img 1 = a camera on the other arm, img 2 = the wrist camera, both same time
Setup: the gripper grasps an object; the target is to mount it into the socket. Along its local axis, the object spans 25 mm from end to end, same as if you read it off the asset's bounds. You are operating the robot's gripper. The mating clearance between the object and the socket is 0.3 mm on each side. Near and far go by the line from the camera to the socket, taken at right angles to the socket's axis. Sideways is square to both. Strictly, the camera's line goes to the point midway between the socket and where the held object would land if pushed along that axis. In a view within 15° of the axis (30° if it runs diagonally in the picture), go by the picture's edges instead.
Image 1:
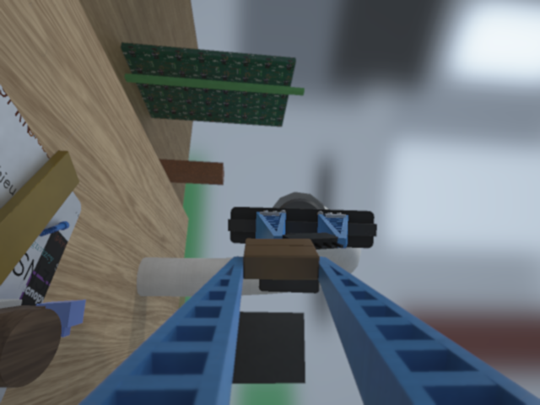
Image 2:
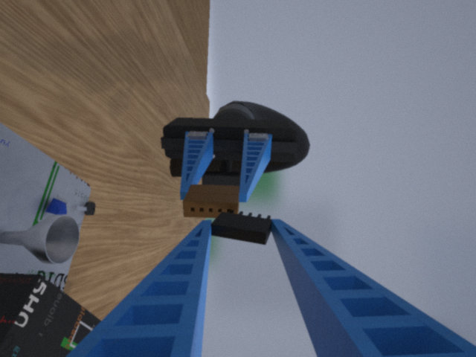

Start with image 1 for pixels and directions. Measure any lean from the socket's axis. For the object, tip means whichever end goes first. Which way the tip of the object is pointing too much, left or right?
It points too much to the right.
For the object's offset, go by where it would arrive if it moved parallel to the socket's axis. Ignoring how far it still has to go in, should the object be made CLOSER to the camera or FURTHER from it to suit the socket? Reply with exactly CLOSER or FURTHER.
CLOSER
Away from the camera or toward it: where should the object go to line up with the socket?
Toward it
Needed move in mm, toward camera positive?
9.1 mm
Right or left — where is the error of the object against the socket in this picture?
Right
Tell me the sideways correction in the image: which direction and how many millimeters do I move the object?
Left, 20.4 mm
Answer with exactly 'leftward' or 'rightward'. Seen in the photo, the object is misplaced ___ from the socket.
rightward
